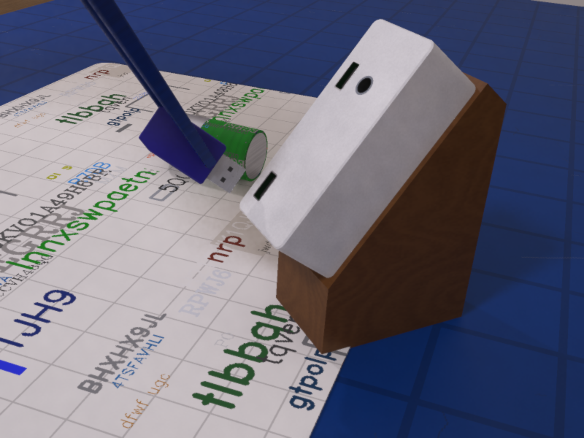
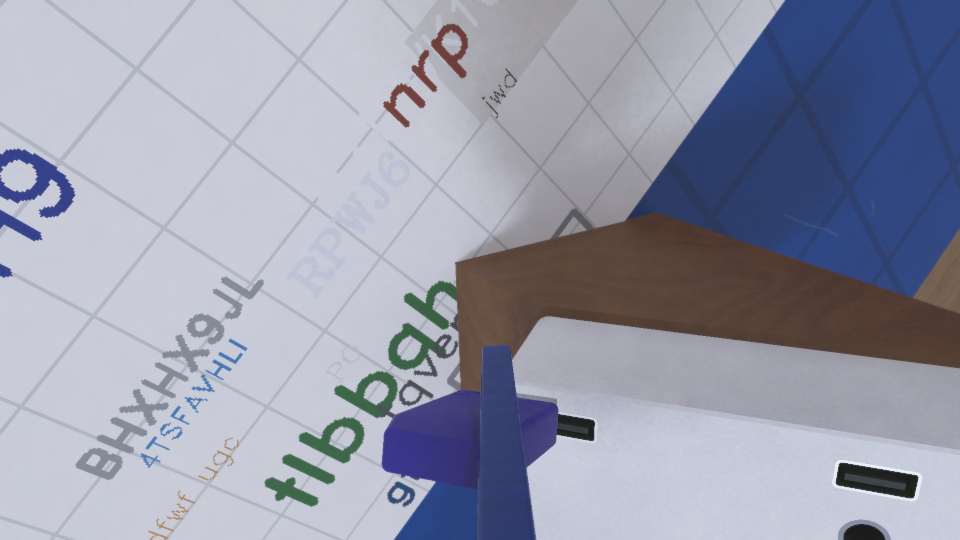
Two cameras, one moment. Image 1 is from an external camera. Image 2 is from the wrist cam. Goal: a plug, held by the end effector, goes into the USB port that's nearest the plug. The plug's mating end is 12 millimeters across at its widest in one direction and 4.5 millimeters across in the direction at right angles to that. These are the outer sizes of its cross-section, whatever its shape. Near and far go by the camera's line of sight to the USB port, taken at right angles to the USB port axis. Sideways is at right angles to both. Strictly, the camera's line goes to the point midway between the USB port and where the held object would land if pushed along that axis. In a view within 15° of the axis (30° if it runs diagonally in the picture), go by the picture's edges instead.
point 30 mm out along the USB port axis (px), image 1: (212, 151)
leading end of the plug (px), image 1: (237, 180)
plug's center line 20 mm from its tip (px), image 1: (197, 154)
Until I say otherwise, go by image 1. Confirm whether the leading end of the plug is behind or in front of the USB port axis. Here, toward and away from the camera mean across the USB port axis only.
behind
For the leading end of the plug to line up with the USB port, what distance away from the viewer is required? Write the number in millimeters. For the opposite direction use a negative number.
-9
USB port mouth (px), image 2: (563, 425)
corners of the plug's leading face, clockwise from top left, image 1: (244, 168), (246, 170), (229, 193), (228, 191)
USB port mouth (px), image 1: (265, 185)
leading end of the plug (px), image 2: (526, 405)
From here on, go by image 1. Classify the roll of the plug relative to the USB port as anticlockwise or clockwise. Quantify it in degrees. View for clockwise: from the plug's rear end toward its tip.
1.6 deg anticlockwise
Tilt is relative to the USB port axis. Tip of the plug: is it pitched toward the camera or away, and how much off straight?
Toward, 21.4°
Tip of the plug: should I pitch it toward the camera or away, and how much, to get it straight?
Away, 21.4°
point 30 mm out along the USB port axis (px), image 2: (518, 524)
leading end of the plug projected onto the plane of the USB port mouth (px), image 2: (536, 386)
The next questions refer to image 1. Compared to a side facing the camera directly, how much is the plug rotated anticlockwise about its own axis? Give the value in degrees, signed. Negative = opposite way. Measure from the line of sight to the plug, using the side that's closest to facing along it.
-5.7
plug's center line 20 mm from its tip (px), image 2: (490, 425)
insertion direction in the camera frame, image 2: [0.34, -0.35, 0.87]
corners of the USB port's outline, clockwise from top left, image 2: (533, 409), (595, 419), (594, 441), (533, 430)
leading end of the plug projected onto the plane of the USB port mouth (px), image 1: (249, 188)
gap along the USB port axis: 7 mm
